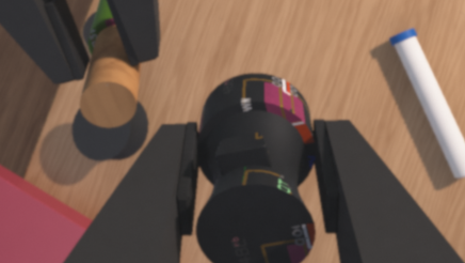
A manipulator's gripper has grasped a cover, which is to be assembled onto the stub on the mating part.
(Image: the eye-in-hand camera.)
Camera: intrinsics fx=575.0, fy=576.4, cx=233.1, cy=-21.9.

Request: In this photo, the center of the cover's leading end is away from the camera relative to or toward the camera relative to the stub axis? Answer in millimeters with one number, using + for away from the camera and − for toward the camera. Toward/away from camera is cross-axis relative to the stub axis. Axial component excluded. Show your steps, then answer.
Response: Leading end at [255, 120], stub at [108, 105]
Gap along the axis ≈ 8.4 mm
Pushed straight on, it lands at [251, 96]
Its miss has a component of 5.9 px toward the camera
Scale that way ≈ 3.66 px/mm
Offset = 5.9 / 3.66 = 1.6 mm
Final answer: -1.6
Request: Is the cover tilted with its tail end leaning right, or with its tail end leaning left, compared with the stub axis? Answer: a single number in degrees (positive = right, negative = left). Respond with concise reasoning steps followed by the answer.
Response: Leading end at [255, 120]
30 mm back along its center line: [255, 225]
If it were straight, that would be at [276, 235]
The difference has a component of 22.0 px left
At about 5.97 px/mm, that's 22.0 / 5.97 = 3.7 mm
Its tail end leans asin(3.7 / 30) = 7° that way, so its leading end points right
Final answer: -7
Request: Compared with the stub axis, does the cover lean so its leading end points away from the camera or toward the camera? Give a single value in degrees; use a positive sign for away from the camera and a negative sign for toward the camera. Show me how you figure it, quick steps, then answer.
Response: If it were straight, the cover would be seen about 39° from end-on
It's seen about 34° from end-on
Its tail end leans 39 - 34 = 5° toward the camera, so its leading end points away from the camera
Final answer: 5
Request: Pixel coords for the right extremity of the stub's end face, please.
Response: [136, 104]
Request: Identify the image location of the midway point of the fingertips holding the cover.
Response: [255, 137]
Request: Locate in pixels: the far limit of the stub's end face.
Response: [109, 127]
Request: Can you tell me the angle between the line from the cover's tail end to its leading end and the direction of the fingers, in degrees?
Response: 4°
